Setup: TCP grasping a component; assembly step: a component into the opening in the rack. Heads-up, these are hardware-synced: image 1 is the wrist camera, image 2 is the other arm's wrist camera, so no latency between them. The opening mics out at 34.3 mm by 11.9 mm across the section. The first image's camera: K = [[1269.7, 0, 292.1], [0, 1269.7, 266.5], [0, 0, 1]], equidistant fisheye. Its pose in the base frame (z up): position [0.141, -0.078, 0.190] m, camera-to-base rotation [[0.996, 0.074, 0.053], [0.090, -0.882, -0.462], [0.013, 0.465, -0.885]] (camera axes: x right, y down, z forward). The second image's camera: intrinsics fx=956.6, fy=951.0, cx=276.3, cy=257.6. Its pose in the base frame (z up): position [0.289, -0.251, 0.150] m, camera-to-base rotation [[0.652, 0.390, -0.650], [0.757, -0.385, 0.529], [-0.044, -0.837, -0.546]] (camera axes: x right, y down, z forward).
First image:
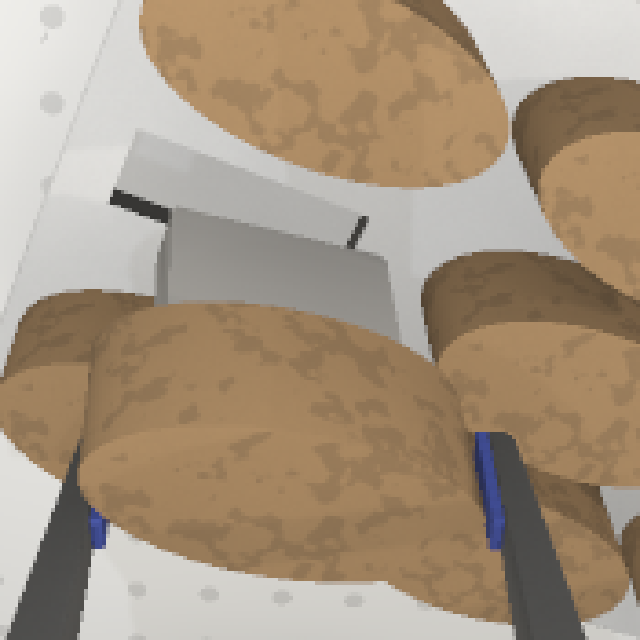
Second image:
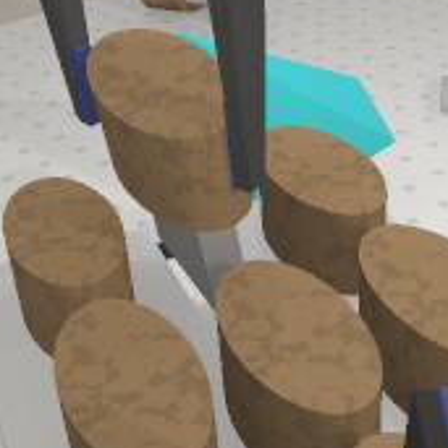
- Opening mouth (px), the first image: (239, 210)
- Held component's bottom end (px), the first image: (271, 252)
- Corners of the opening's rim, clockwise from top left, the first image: (137, 128), (370, 217), (335, 287), (108, 203)
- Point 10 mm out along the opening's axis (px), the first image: (237, 242)
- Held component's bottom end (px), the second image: (203, 268)
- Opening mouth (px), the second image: (204, 273)
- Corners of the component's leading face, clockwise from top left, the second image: (161, 240), (190, 227), (248, 299), (216, 313)
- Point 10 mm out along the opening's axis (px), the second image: (200, 235)
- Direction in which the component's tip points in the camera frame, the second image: [0.12, 0.75, 0.65]
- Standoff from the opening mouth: 5 mm
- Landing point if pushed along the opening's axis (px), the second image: (205, 288)
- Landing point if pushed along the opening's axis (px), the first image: (272, 235)
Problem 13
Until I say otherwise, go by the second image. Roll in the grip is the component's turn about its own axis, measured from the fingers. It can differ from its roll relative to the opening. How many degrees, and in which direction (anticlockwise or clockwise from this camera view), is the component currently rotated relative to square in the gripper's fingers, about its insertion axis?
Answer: 18°, clockwise
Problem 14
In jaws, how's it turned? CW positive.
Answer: +18°
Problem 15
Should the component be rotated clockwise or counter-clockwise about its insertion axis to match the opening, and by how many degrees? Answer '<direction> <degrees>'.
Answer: clockwise 5
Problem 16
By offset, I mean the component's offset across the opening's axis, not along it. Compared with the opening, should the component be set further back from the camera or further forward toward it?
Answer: Further back
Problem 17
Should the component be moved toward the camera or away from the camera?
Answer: away from the camera
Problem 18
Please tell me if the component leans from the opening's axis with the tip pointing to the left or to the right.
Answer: Right
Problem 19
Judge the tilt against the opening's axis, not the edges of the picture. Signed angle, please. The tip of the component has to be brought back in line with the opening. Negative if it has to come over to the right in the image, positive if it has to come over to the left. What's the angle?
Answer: 6°
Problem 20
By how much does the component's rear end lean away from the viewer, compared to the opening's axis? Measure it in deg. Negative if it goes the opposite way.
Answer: -7
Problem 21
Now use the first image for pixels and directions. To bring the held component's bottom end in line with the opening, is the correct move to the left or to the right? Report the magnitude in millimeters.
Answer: Left, 5 mm
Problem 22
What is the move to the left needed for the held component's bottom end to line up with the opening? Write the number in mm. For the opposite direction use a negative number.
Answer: 5
